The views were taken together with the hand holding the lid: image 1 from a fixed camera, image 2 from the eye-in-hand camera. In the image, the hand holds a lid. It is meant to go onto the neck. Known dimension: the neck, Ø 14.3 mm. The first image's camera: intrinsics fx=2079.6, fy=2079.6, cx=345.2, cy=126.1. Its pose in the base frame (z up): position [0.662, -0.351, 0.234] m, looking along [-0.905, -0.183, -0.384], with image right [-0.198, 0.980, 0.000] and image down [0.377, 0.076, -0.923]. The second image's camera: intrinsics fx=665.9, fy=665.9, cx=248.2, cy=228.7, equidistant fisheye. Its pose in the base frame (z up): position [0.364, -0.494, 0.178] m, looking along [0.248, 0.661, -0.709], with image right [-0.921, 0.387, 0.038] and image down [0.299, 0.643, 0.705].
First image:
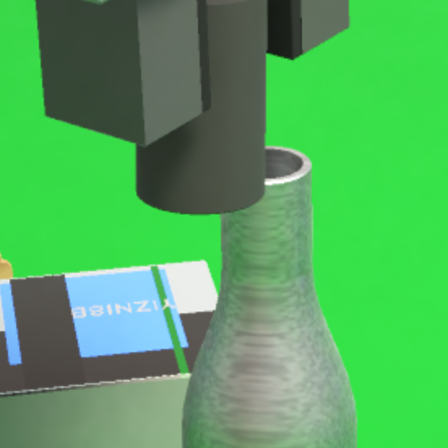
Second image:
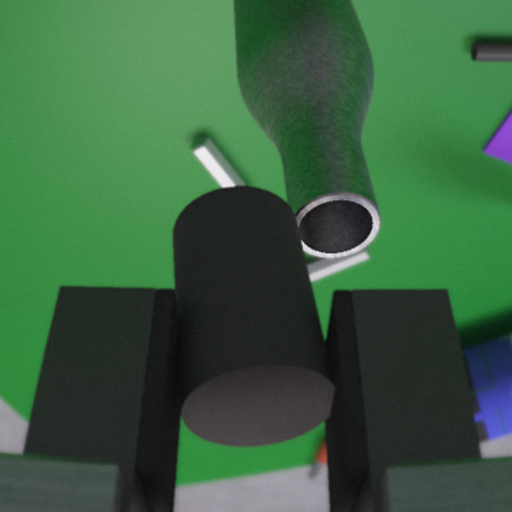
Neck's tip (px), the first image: (265, 163)
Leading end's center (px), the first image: (200, 192)
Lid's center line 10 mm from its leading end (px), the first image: (200, 128)
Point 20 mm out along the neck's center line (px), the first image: (263, 41)
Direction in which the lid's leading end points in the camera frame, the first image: [-0.02, 0.95, 0.32]
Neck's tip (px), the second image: (336, 227)
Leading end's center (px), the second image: (235, 232)
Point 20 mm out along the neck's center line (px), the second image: (354, 332)
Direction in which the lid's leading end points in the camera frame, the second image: [-0.11, -0.68, 0.72]
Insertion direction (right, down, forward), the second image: [-0.04, -0.70, 0.71]
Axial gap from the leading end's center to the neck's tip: 1 mm
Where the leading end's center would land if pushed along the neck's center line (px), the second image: (234, 228)
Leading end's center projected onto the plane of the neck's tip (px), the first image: (200, 197)

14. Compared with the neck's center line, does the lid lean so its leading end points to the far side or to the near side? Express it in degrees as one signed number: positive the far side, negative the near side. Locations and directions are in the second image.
1

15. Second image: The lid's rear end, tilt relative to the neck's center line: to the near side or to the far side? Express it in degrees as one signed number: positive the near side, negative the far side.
1

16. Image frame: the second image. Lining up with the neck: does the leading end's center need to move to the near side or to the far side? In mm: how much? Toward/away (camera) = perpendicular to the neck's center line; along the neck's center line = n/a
2 mm to the far side

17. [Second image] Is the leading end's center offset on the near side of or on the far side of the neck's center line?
Near side

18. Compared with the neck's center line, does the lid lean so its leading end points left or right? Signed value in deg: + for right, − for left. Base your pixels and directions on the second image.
-4

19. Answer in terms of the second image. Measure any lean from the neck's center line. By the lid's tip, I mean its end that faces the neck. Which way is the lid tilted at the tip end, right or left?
Left
